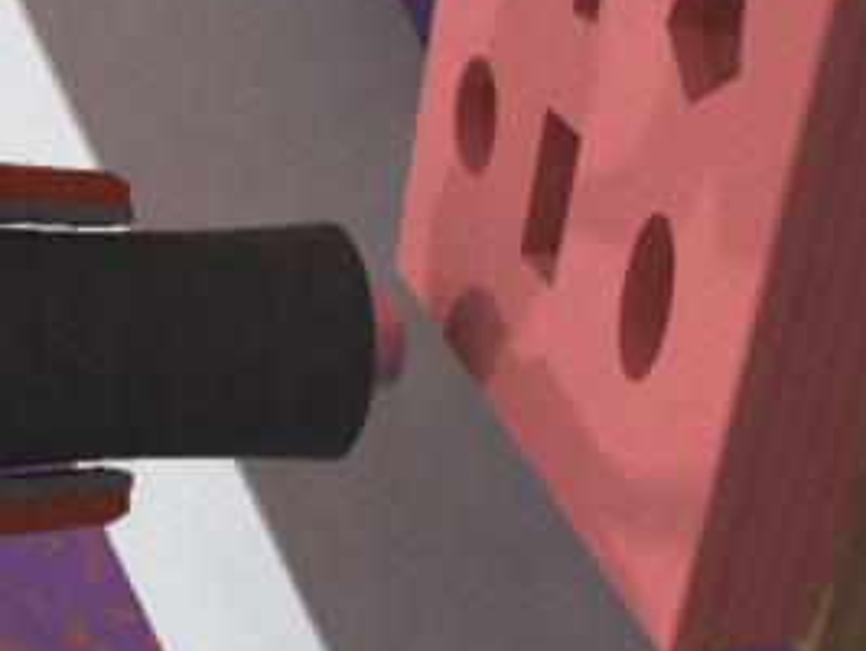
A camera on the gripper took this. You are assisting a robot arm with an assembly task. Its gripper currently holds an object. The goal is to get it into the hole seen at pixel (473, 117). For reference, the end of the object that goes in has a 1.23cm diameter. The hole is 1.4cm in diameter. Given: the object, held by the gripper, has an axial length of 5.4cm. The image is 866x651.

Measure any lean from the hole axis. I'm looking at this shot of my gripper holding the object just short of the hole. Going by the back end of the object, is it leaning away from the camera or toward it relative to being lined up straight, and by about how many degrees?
Toward the camera, 6°
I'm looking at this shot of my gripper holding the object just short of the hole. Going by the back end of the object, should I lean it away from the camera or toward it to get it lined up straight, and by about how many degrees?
Away from the camera, 6°
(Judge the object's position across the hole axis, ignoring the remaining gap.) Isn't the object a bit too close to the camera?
No
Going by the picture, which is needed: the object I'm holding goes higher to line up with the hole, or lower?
higher
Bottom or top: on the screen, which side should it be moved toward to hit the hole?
top
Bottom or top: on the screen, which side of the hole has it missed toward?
bottom
